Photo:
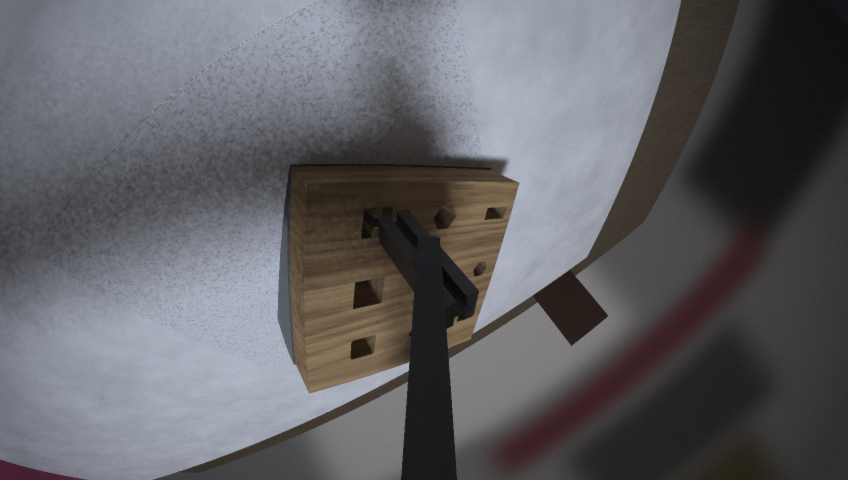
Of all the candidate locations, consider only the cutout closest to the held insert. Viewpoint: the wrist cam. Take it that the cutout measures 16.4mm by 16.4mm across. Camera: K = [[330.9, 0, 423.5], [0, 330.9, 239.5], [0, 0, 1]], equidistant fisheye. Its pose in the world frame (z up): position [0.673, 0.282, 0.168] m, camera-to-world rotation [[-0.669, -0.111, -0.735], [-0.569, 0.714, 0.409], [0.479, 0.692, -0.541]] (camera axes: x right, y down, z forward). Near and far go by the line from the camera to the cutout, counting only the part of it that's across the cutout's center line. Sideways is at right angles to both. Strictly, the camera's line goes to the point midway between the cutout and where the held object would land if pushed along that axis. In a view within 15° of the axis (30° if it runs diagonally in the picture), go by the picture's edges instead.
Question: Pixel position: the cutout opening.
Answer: (377, 223)
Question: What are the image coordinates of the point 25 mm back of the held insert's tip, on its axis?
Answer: (417, 257)
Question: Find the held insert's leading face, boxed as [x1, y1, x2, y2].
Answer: [377, 208, 407, 242]
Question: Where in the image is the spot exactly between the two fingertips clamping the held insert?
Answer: (428, 260)
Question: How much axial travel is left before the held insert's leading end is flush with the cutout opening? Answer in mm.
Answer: 8.0 mm
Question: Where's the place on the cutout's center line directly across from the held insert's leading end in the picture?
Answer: (385, 229)
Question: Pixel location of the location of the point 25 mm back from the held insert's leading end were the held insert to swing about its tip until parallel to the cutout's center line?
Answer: (420, 248)
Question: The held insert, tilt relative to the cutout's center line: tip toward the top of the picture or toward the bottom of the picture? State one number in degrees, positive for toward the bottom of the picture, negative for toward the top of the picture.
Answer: -9
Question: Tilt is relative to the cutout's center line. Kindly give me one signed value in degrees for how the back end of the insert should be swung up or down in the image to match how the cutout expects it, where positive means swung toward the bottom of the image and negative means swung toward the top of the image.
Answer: -9°
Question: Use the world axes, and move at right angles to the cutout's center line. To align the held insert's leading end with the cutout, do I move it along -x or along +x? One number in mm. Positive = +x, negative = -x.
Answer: 3.7
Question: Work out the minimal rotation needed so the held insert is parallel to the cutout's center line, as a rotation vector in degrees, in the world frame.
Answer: [10, 2, 0]
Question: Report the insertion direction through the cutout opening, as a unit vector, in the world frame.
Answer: [-0.09, 0.30, -0.95]
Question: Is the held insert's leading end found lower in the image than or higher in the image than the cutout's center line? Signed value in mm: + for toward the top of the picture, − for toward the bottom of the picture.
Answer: 3.9
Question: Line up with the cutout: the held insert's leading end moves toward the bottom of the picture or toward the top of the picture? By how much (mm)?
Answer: Down, 3.9 mm
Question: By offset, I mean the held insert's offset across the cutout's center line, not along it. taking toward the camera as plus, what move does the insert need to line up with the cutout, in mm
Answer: +2.4 mm
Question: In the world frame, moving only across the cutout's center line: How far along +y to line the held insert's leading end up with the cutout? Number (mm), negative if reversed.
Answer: 2.7
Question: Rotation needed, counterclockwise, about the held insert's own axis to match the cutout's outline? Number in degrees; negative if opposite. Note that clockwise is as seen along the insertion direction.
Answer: -17
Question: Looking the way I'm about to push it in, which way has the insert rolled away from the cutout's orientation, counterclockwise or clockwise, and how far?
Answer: Counterclockwise, 17°.
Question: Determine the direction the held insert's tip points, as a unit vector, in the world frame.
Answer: [-0.07, 0.12, -0.99]
